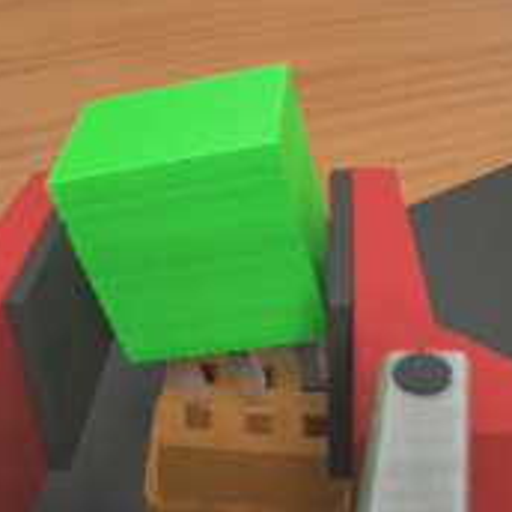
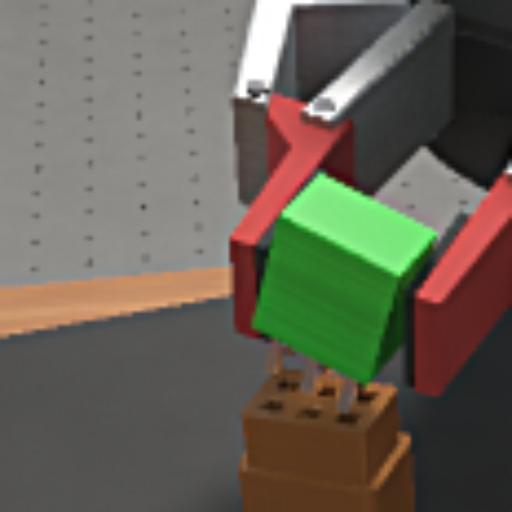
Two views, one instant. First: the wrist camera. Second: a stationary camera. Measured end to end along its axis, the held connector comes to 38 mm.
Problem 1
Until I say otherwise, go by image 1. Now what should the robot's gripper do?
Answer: Tilt the held connector's rear end 19 degrees to the right, pivoting on its leading end. Twist it 3 degrees anticlockwise, as seen from its rear end. Move the held connector 1 mm toward the viewer. Then guide it straight in.
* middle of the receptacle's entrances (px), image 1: (259, 398)
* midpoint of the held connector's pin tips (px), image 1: (258, 365)
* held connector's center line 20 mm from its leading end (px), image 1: (216, 249)
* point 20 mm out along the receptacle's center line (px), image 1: (271, 290)
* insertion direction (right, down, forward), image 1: [-0.13, 0.77, 0.63]
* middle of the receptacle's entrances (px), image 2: (319, 400)
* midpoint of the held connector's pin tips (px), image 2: (316, 379)
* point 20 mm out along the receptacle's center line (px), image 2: (309, 311)
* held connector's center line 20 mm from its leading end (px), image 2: (338, 300)
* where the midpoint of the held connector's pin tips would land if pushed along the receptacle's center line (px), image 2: (319, 403)
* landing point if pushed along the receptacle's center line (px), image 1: (255, 392)

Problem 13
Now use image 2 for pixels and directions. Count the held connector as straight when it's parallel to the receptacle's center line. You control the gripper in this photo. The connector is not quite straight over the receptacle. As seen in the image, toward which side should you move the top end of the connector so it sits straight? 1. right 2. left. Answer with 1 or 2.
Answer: 2

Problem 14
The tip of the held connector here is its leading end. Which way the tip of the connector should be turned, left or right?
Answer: It should be turned to the right.
